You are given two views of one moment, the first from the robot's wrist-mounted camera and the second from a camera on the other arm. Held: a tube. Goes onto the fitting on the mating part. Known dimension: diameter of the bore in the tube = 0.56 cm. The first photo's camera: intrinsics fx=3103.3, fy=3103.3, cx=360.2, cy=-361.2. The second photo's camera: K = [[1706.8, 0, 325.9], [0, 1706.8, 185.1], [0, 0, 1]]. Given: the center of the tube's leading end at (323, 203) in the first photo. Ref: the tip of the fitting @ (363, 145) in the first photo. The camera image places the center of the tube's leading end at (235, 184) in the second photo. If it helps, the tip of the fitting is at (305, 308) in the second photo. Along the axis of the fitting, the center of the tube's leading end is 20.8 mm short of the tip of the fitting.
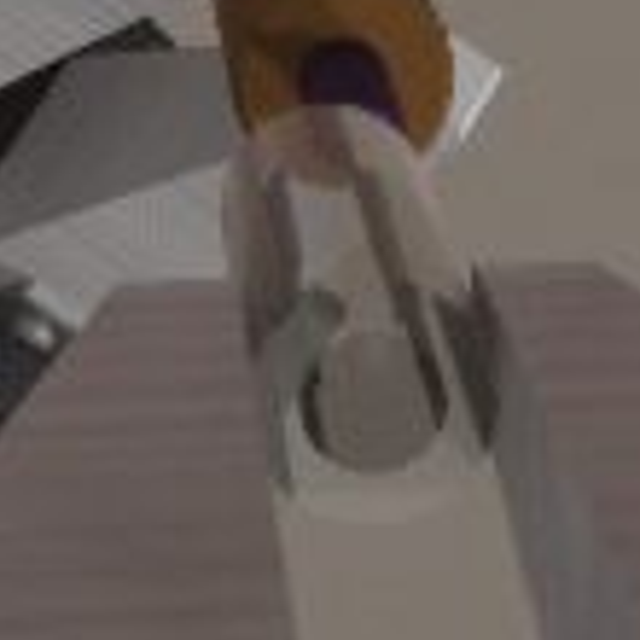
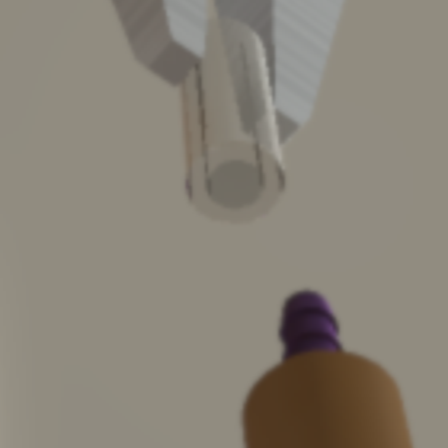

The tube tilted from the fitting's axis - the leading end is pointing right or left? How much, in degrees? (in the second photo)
0 degrees

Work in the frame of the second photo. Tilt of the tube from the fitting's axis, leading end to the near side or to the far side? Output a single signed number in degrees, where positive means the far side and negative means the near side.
0

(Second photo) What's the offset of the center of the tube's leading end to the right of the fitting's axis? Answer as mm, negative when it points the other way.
-4.7

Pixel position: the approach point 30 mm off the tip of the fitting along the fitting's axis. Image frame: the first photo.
(421, 330)

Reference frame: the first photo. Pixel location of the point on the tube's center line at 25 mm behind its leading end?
(370, 391)

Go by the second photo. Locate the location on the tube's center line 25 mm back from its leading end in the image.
(220, 62)

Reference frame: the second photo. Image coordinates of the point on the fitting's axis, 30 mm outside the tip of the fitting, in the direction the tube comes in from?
(276, 133)

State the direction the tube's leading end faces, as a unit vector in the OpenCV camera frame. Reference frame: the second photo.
[0.11, 0.54, -0.84]

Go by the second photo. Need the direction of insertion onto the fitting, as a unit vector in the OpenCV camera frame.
[0.11, 0.54, -0.84]

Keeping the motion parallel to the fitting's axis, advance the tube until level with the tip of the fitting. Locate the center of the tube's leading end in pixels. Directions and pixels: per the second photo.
(250, 313)

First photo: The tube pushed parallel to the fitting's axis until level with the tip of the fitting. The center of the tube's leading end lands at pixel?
(295, 90)

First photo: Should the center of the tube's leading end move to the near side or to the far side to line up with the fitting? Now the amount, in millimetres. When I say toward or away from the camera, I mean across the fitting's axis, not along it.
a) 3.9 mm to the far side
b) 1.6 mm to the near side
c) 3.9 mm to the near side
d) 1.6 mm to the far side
a
